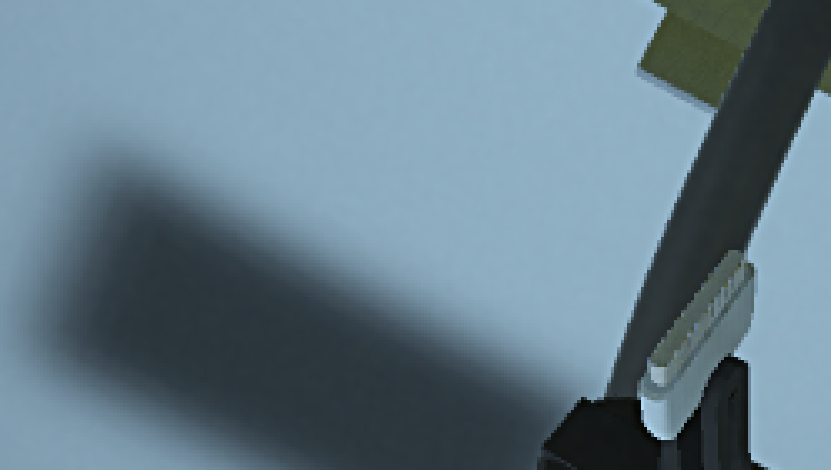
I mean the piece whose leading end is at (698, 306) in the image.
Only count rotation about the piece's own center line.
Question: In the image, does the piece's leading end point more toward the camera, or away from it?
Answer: Toward
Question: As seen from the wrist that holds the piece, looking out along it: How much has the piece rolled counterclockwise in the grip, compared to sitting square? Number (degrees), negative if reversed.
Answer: -2
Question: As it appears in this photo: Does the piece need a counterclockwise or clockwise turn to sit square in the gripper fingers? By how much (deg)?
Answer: 2° clockwise
